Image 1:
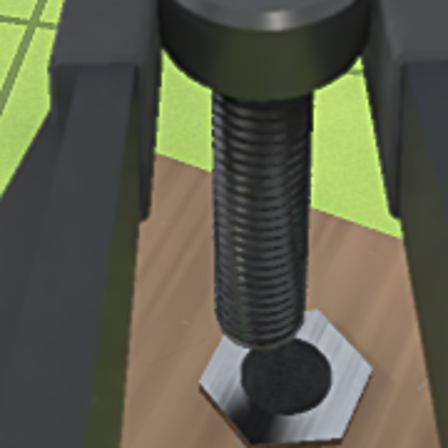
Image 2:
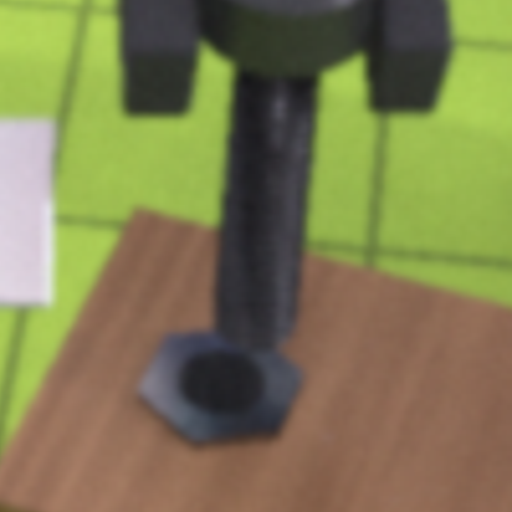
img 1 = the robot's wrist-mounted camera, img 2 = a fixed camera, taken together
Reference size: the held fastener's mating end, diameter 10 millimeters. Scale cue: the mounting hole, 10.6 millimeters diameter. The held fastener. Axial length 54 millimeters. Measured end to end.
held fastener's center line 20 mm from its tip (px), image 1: x=261, y=198
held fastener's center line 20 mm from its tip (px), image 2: x=265, y=193
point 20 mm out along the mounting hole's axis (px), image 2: x=226, y=259
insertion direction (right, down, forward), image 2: [0.03, 0.78, 0.63]
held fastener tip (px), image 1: x=260, y=314
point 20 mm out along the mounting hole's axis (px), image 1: x=295, y=265
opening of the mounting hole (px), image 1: x=286, y=375
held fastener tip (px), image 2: x=253, y=322
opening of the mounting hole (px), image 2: x=221, y=381
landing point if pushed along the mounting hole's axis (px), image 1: x=256, y=369

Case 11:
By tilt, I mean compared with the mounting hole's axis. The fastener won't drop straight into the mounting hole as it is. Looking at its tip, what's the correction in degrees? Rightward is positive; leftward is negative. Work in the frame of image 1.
-2°

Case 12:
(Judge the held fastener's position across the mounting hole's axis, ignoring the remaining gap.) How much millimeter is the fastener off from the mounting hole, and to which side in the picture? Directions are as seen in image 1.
3.4 mm to the left

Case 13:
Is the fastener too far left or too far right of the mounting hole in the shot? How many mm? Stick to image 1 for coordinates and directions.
Left, 3.4 mm

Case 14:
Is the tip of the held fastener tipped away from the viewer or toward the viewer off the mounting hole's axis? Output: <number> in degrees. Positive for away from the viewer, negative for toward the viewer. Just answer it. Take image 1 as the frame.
1
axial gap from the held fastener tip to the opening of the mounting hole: 10.4 mm
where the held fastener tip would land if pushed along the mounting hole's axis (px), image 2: x=250, y=385

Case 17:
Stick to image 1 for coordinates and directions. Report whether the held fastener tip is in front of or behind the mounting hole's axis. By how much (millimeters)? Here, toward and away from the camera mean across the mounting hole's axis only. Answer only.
0.4 mm behind
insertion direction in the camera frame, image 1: [-0.03, 0.72, 0.69]
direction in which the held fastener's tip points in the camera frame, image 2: [0.00, 0.79, 0.61]
